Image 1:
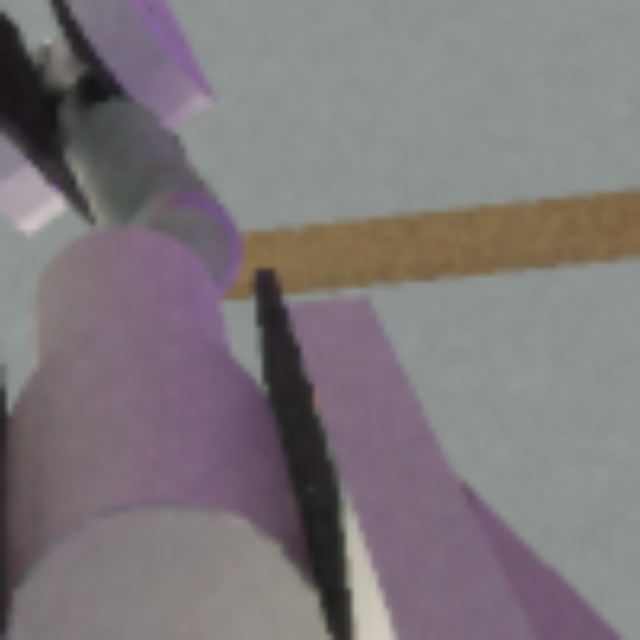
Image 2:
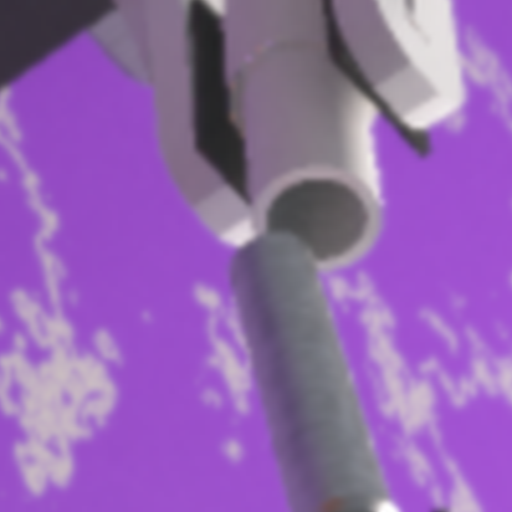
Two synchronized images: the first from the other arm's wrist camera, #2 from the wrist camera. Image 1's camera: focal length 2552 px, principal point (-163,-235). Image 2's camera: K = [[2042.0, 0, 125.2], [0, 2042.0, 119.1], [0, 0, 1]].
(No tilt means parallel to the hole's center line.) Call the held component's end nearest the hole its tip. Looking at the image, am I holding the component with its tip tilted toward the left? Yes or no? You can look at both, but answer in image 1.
No
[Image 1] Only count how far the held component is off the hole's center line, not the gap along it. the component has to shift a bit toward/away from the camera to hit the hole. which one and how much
away, 1.7 mm
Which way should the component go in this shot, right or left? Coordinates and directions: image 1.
It should go left.
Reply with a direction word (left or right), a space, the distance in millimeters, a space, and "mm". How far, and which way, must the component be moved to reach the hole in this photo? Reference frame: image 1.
left 4.1 mm
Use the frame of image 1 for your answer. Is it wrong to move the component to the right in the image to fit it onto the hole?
Yes
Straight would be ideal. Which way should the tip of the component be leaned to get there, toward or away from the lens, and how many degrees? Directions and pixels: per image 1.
Away from the lens, 5°
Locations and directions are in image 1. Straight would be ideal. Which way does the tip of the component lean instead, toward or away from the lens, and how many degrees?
Toward the lens, 5°
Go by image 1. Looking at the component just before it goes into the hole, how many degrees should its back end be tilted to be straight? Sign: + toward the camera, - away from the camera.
+5°
